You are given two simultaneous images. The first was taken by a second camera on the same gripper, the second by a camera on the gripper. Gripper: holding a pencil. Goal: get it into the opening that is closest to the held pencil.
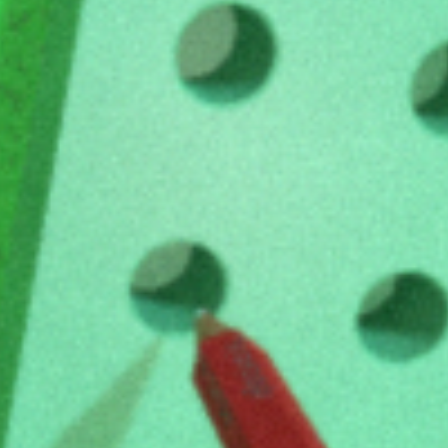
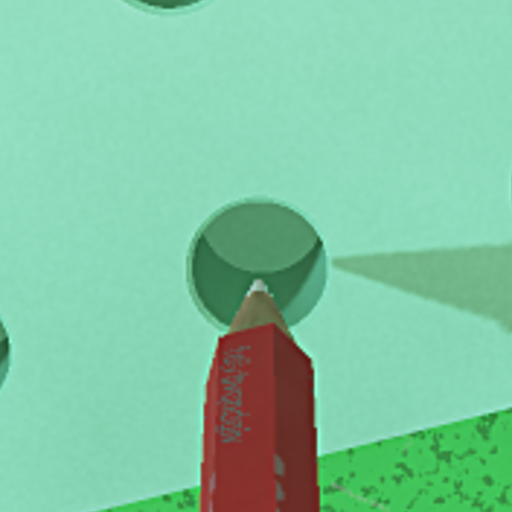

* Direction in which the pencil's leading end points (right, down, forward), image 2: [0.00, -0.51, 0.86]
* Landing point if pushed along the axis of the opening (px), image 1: (186, 293)
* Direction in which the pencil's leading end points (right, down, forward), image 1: [-0.01, -0.29, 0.96]
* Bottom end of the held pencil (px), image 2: (258, 284)
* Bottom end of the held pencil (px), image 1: (199, 312)
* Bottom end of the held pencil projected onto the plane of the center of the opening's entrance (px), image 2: (259, 259)
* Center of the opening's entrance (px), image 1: (178, 289)
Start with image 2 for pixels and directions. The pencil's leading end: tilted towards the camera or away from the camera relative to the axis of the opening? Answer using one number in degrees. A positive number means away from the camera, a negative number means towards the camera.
-4
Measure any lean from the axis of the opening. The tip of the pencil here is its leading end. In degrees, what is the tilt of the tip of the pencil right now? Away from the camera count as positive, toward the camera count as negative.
-4°
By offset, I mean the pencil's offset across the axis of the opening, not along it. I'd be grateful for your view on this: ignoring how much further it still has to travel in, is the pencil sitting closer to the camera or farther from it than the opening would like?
closer
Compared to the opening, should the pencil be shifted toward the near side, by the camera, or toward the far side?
Toward the far side, 1.1 mm.
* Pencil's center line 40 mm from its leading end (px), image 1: (257, 419)
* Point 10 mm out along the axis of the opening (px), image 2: (258, 300)
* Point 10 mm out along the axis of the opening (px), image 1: (194, 312)
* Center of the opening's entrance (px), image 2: (259, 270)
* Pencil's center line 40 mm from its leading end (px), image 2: (258, 460)
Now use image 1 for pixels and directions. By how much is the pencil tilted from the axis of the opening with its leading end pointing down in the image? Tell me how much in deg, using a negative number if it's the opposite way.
1
